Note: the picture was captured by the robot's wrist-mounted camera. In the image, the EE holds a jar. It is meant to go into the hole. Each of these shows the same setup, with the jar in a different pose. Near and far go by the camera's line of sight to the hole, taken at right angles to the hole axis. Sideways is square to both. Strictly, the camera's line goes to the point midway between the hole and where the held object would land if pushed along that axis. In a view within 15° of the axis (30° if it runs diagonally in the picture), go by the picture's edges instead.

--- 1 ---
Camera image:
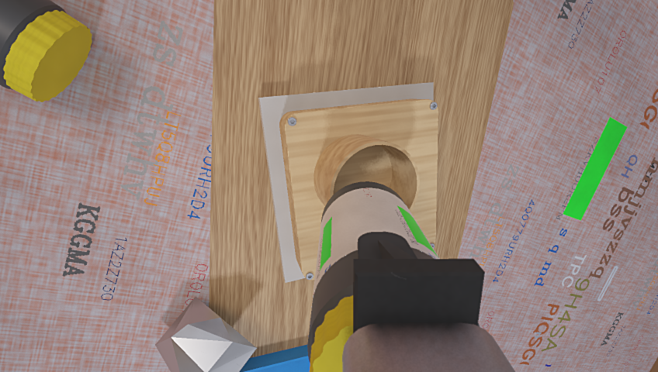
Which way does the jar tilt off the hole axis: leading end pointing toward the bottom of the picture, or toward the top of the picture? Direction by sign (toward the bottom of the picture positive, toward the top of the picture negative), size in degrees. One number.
-11.8

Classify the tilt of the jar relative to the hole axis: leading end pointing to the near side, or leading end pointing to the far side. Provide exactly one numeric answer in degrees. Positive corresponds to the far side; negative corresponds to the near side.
14.4

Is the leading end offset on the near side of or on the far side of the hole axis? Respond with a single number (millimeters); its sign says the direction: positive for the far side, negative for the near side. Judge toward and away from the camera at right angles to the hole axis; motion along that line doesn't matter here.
-1.1

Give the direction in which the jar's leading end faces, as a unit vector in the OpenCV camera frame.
[0.02, -0.28, 0.96]

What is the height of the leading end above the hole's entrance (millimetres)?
13.8 mm

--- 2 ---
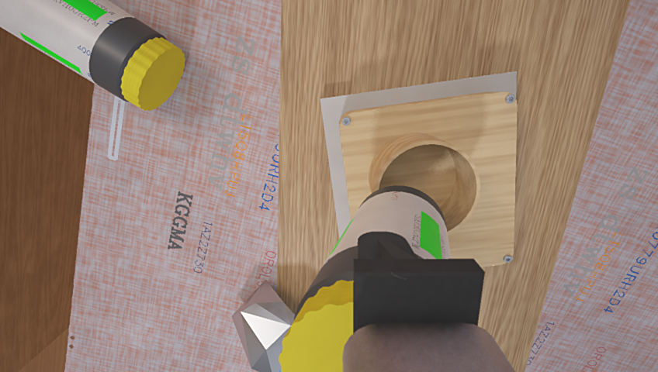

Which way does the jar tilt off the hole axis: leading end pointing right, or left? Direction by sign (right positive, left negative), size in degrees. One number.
15.2

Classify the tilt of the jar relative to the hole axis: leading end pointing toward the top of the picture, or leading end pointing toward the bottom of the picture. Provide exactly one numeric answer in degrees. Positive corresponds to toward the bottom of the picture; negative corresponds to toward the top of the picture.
1.0

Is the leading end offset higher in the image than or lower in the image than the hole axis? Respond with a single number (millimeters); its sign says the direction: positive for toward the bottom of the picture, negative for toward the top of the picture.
19.3

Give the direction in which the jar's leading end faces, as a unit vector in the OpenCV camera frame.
[0.28, -0.25, 0.93]

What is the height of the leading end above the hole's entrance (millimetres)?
9.0 mm
